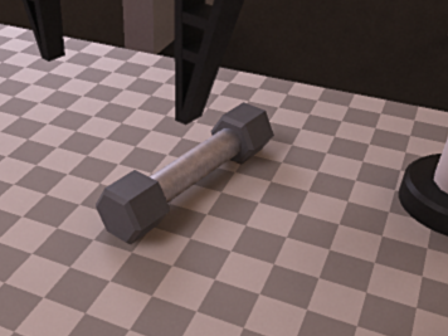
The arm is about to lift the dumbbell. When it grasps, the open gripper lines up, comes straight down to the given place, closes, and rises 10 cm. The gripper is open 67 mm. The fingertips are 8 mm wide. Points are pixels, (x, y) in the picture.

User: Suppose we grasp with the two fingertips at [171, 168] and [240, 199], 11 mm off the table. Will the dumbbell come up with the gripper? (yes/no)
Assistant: yes
